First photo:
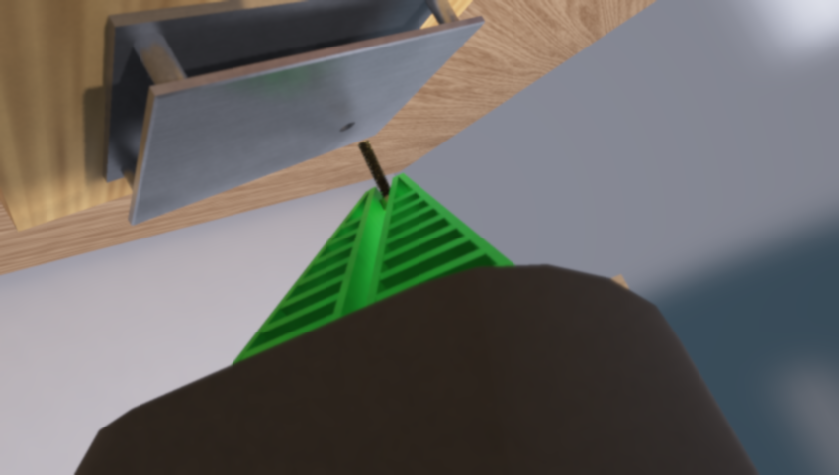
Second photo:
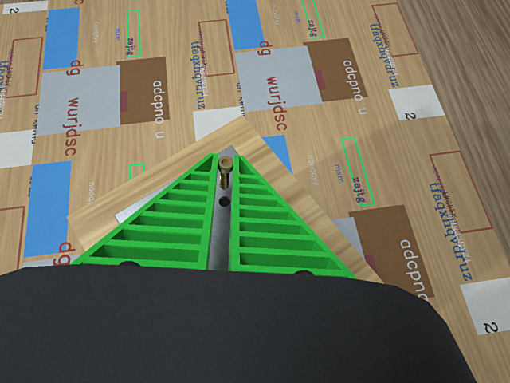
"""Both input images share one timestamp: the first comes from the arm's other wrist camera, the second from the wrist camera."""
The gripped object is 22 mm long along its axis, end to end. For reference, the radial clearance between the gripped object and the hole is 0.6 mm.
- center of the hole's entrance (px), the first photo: (347, 126)
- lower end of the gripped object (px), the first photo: (362, 142)
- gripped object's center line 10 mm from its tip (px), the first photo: (377, 172)
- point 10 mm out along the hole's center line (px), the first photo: (364, 156)
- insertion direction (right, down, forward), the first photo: [-0.50, -0.86, 0.00]
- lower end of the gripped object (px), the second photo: (224, 185)
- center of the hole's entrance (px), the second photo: (224, 201)
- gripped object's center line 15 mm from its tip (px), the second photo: (225, 170)
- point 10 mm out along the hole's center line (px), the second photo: (223, 192)
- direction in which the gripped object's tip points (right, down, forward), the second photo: [-0.10, 0.41, 0.91]
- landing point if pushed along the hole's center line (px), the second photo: (224, 190)
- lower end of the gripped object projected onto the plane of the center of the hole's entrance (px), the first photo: (354, 127)
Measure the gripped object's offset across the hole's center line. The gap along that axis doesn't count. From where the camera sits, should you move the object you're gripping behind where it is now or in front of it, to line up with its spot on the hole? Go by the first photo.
In front
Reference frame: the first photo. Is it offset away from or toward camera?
Away
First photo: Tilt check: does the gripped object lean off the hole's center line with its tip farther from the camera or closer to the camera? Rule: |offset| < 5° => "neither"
neither
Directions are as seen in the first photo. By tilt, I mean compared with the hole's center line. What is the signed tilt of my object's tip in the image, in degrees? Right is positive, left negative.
5°
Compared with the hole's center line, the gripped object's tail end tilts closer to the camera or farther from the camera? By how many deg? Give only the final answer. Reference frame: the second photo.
1° closer
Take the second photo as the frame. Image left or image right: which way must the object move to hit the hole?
Image left
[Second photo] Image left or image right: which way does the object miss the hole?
Image right
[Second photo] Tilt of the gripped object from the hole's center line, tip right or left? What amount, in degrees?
5° left
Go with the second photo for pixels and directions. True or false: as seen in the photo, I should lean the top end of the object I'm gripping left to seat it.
True
